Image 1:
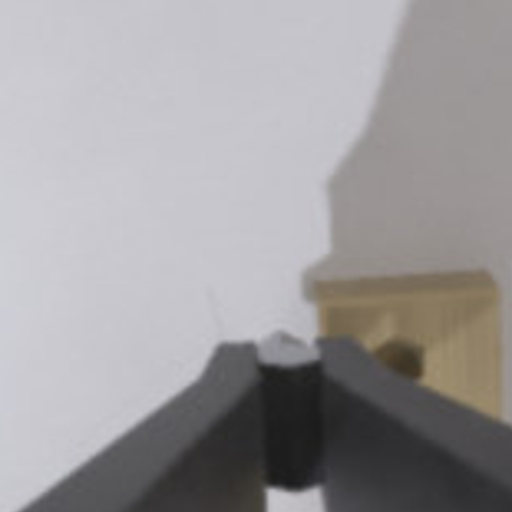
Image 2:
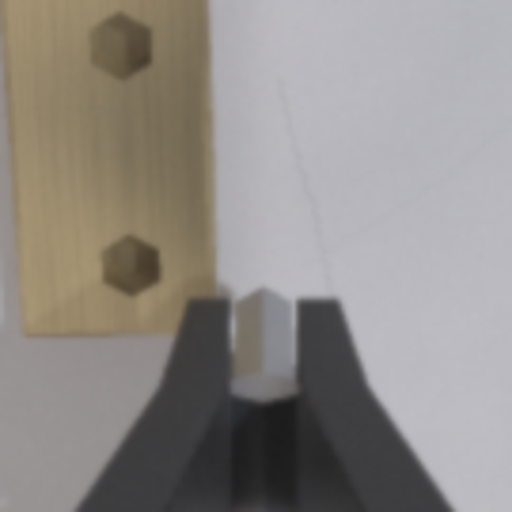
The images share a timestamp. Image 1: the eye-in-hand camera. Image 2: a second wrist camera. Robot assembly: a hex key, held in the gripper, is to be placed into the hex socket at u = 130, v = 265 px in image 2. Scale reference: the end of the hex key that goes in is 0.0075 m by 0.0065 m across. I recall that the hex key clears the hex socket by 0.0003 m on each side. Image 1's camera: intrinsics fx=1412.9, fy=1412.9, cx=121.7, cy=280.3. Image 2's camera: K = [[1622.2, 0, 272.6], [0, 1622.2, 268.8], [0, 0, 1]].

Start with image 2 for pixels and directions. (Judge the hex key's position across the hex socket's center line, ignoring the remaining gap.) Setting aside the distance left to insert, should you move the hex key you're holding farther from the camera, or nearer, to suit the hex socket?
Nearer
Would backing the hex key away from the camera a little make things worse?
Yes
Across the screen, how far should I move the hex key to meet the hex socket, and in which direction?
16.3 mm to the left
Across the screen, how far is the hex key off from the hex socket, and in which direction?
16.3 mm to the right
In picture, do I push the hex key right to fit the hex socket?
No
